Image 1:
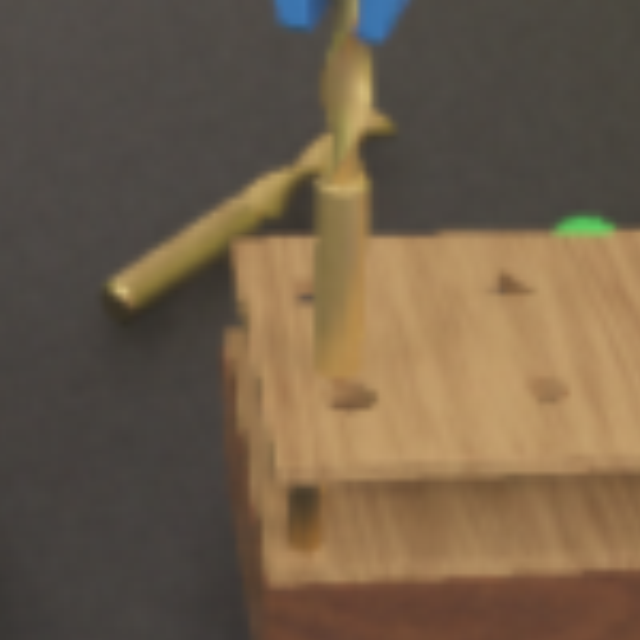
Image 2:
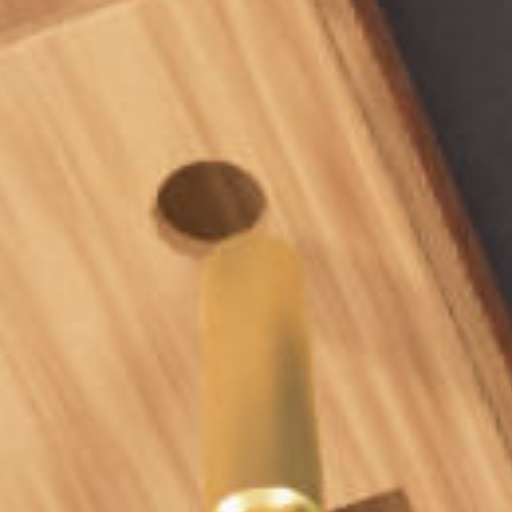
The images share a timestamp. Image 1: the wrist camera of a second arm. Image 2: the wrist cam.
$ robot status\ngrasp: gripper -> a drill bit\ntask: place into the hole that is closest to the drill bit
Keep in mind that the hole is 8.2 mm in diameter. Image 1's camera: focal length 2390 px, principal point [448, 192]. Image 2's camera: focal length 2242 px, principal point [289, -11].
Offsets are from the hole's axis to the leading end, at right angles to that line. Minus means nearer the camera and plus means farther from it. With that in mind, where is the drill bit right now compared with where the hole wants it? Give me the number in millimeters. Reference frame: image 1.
+4.5 mm
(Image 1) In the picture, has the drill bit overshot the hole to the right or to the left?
It has overshot to the left.
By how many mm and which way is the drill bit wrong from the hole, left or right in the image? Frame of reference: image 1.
2.0 mm left
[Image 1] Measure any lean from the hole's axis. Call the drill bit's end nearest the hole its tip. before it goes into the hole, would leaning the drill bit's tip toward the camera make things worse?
yes
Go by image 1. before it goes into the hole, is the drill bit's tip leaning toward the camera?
yes
